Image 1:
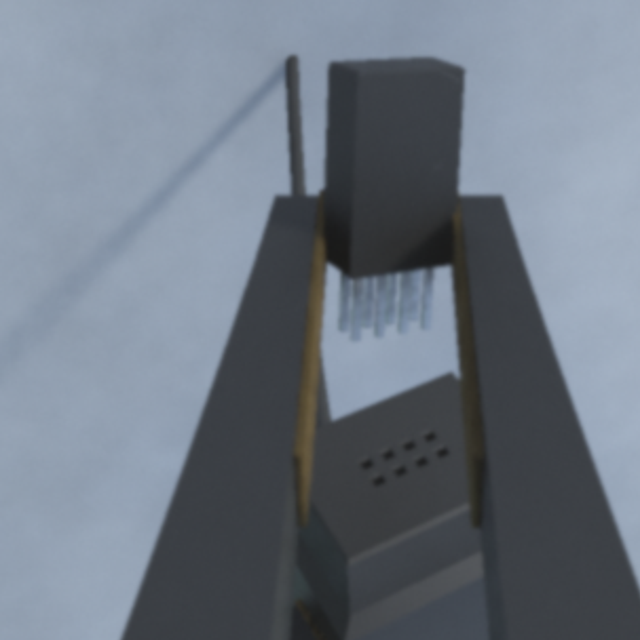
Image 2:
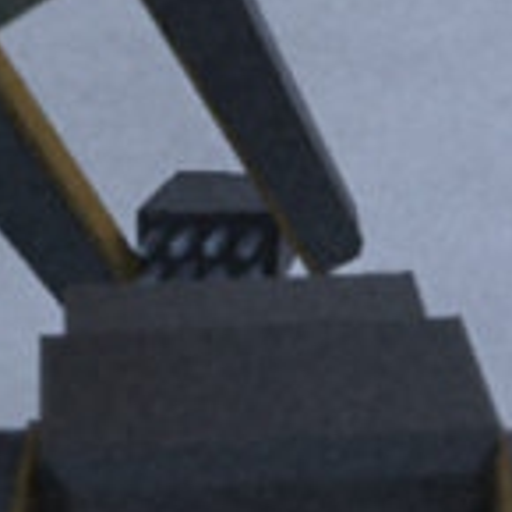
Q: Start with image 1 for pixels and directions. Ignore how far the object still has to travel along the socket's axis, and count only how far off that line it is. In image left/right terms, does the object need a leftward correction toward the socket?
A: No
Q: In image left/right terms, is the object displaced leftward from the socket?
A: Yes
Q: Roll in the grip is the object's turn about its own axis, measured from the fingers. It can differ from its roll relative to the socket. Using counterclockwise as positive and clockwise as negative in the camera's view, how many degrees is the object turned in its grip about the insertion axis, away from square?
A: +28°
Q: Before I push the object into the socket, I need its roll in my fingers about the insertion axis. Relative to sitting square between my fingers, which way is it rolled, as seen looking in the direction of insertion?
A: Counterclockwise
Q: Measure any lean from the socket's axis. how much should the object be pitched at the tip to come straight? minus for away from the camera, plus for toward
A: -20°
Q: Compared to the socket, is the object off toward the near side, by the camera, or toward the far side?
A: Toward the near side, 0.9 mm.
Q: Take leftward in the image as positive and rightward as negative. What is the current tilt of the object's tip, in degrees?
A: 4°
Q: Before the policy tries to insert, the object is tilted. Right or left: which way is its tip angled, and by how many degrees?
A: Left, 4 degrees
